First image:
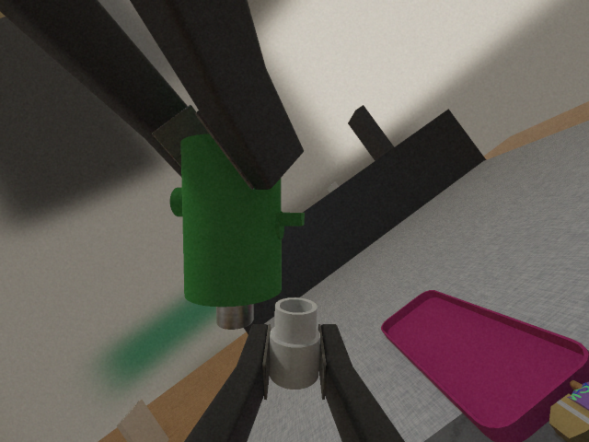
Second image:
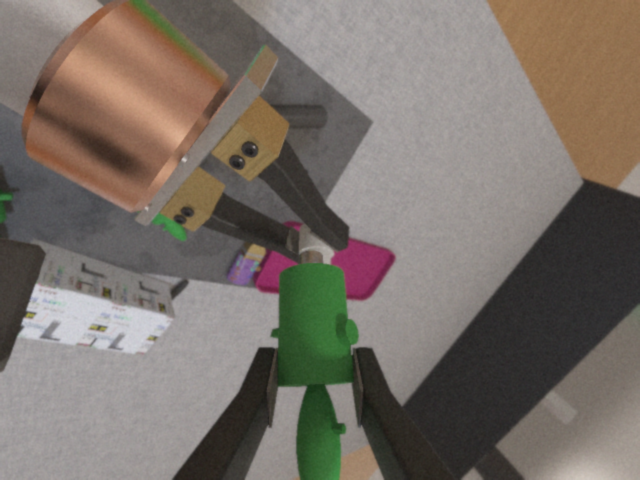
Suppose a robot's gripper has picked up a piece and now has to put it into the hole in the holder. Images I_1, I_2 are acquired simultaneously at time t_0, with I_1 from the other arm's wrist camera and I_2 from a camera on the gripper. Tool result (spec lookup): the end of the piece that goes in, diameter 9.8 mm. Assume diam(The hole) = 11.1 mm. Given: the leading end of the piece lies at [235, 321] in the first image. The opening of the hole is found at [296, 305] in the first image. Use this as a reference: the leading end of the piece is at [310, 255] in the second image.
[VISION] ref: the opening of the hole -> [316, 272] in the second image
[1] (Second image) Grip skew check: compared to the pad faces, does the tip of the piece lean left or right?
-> left
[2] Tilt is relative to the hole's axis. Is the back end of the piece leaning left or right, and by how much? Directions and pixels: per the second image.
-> Right, 3°
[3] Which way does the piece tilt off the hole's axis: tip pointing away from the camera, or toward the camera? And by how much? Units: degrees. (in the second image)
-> 0°
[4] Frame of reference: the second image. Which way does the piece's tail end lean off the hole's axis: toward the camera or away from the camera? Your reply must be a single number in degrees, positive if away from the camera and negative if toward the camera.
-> 0
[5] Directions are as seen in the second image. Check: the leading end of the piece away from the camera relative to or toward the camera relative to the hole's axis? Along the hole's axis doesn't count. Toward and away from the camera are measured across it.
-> toward
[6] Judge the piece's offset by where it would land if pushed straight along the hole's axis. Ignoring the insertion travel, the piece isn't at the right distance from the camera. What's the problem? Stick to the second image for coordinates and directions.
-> It's too close to the camera.
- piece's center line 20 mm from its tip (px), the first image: [234, 247]
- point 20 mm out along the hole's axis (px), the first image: [298, 247]
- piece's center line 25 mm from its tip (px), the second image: [313, 318]
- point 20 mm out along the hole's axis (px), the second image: [315, 314]
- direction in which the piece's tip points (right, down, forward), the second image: [-0.05, -0.88, 0.47]
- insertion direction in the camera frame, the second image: [0.00, -0.88, 0.48]
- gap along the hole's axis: 2.7 mm
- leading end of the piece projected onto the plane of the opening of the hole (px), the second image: [310, 249]
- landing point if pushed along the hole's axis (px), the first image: [235, 331]
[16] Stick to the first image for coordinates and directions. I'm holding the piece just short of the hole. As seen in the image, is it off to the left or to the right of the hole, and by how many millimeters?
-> To the left, 18.0 mm
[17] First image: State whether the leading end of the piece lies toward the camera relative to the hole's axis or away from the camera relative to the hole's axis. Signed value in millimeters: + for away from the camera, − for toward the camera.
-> -17.3
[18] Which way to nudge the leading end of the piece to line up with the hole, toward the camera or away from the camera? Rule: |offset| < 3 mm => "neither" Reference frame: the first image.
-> away
